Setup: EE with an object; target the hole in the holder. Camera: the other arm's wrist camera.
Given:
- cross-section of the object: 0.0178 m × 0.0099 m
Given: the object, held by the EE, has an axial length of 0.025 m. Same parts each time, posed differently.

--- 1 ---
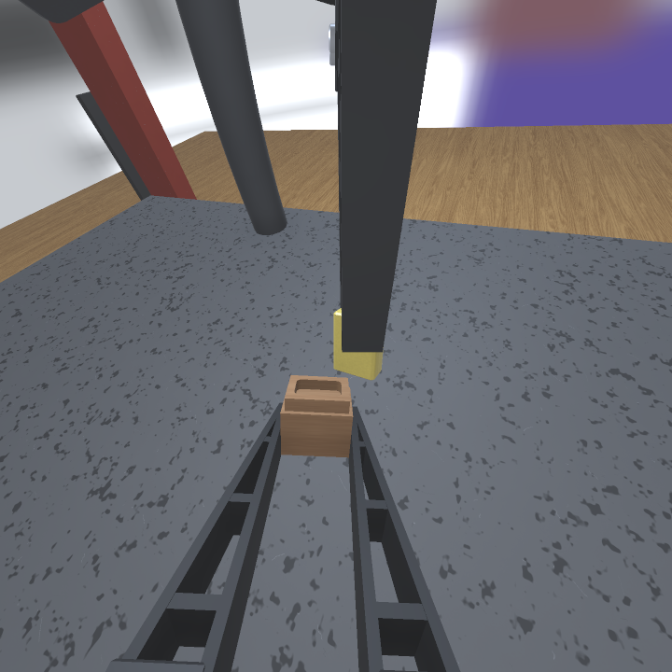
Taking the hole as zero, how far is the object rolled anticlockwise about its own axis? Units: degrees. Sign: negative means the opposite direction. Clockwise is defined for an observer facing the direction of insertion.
-29

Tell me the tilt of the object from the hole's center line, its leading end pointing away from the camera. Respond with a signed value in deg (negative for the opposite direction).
3

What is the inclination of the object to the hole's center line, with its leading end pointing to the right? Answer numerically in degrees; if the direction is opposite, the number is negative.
3

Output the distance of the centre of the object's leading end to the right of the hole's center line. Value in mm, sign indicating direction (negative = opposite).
15

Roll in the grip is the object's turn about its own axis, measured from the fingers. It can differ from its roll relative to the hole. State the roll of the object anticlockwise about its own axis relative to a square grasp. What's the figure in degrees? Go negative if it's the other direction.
-29

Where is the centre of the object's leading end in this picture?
[357, 370]

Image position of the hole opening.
[318, 387]

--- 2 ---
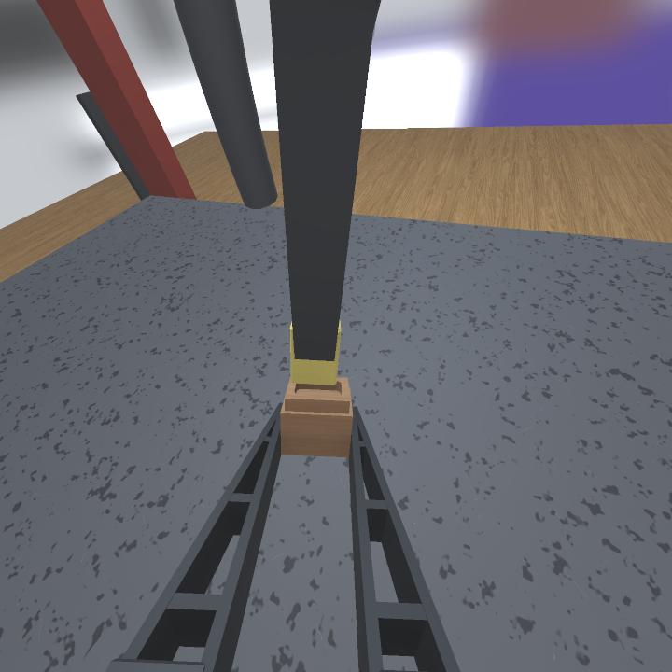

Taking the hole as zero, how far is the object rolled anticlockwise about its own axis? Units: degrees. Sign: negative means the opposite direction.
0

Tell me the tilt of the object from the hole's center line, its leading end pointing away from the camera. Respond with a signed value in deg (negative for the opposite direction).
8

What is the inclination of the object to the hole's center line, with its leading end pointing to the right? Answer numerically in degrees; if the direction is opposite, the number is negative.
0

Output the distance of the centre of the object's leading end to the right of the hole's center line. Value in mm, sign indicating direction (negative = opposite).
-2

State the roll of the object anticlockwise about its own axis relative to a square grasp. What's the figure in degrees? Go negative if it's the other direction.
0

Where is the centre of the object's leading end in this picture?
[314, 377]

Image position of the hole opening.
[318, 387]

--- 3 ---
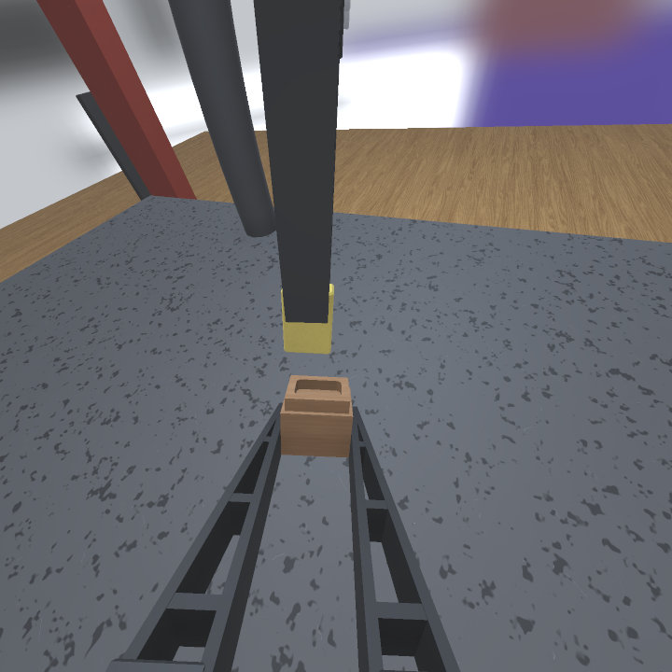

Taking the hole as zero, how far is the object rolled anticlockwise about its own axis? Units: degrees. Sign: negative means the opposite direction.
0

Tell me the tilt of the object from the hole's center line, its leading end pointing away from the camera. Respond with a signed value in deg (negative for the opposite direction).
8

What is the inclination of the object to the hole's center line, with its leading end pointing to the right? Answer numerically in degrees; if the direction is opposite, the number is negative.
1

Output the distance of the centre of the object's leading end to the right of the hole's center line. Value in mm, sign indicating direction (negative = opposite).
-5

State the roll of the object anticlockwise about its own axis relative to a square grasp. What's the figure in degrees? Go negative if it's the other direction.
0

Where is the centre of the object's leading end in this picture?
[308, 347]

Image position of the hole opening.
[318, 387]

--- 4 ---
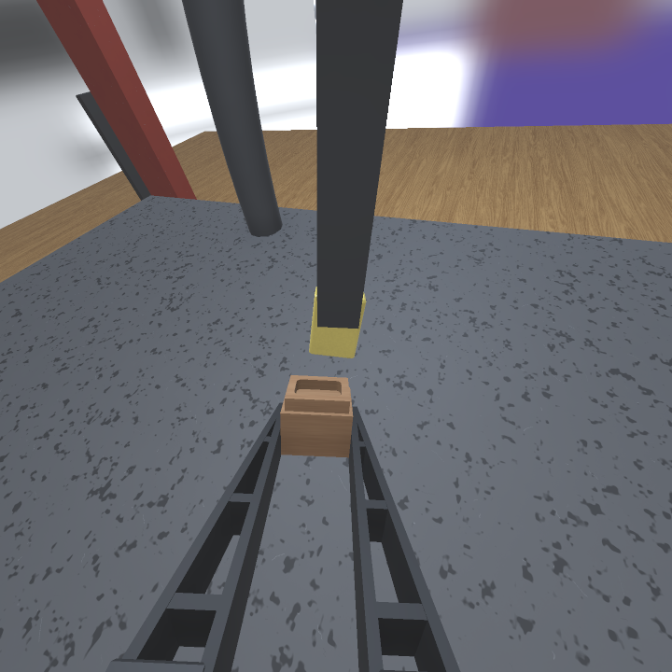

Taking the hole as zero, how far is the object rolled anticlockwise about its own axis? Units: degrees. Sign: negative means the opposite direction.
0

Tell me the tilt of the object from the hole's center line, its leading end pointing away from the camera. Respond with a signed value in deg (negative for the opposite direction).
10

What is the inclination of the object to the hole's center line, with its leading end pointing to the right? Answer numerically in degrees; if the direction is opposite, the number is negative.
-4

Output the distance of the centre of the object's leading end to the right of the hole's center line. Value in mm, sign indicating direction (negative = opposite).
5

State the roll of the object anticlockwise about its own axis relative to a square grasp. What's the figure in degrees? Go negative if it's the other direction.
0

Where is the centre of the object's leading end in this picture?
[331, 350]

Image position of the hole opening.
[318, 387]

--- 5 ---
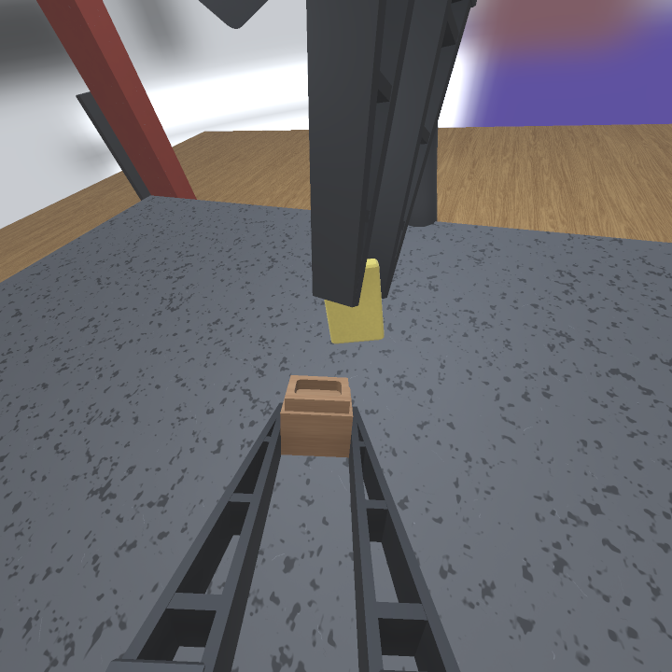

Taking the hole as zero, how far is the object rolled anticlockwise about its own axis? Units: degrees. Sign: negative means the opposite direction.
-5

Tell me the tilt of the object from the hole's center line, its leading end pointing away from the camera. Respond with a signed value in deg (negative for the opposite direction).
4

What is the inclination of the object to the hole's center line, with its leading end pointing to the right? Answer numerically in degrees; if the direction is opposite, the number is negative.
11

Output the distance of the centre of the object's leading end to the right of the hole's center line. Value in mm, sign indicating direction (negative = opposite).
14

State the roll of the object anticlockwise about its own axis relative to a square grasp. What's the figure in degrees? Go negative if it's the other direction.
29

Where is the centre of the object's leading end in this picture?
[357, 336]

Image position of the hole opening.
[318, 387]

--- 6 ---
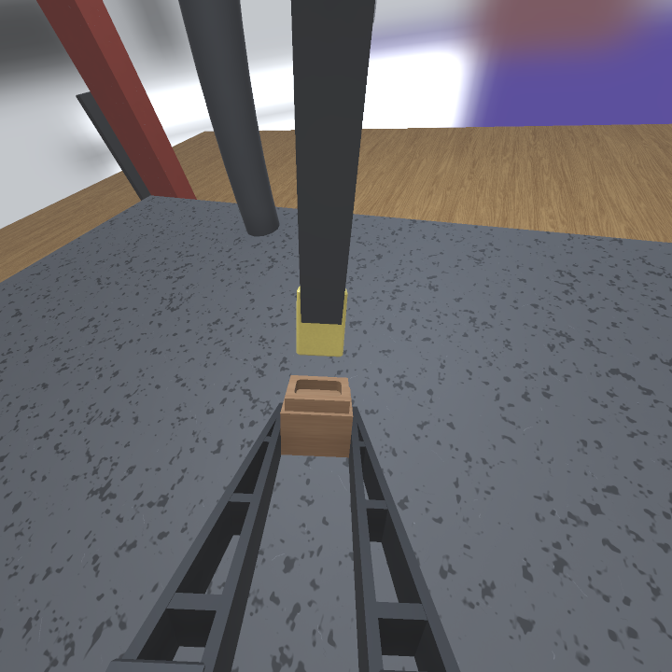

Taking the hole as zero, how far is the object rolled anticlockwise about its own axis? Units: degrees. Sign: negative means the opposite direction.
0

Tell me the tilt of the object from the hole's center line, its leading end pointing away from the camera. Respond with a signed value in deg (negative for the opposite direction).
0

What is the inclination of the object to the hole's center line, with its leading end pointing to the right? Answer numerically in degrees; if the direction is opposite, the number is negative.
0

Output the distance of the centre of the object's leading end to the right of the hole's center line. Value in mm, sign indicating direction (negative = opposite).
0

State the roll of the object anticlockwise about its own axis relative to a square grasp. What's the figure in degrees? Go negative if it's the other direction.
0

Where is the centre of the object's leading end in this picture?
[320, 351]

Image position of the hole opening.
[318, 387]

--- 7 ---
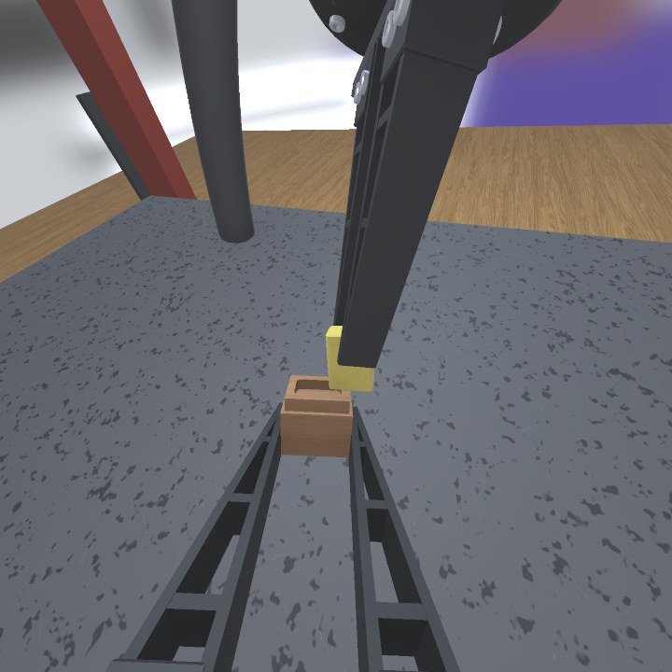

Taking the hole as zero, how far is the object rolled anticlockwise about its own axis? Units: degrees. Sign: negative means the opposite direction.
-11

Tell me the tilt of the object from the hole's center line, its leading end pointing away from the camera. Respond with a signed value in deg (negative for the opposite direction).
2

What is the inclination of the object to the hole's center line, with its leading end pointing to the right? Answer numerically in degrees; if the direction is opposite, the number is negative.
6

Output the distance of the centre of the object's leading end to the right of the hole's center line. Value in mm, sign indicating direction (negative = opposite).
14

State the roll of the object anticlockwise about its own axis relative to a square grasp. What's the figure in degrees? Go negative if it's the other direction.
-19

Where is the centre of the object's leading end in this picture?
[351, 384]

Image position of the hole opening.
[318, 387]

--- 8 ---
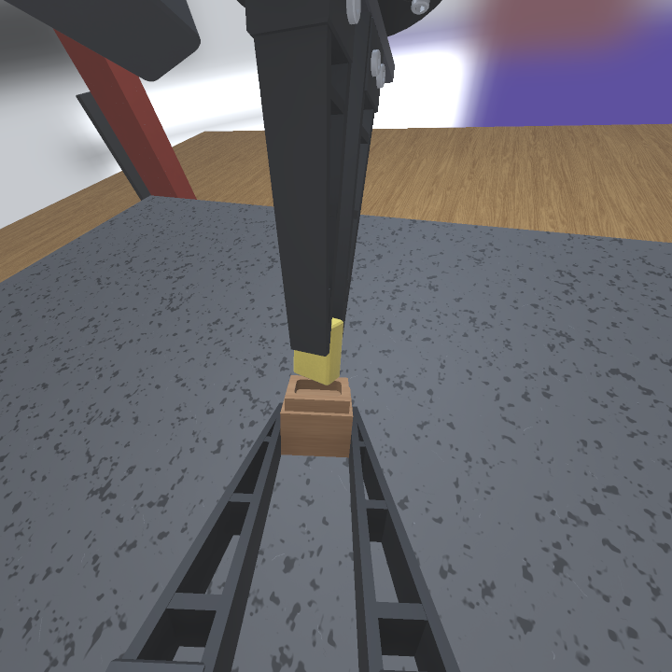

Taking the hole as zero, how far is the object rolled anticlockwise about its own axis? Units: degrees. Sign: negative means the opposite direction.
-32

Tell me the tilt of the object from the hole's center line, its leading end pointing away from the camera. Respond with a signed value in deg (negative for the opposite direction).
0

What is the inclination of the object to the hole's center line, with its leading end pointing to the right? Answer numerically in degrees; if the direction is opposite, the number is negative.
0

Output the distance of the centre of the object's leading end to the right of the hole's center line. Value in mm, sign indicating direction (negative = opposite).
-1

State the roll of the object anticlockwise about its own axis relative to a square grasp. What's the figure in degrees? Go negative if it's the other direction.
-12

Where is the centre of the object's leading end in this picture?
[316, 375]

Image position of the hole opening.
[318, 387]
